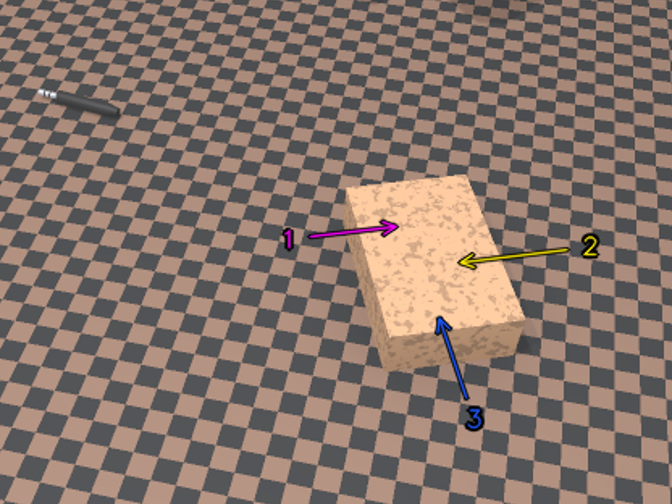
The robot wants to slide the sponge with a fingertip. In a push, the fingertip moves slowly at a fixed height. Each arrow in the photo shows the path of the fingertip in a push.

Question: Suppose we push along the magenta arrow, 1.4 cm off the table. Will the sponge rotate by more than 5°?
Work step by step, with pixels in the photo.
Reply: The push goes from (310, 236) to (395, 226).
In the photo, it goes mostly right.
The center of mass is at (426, 268).
The push's line passes above the center of mass.
Pushing right, above the center of mass, turns it clockwise.
Answer: Yes.
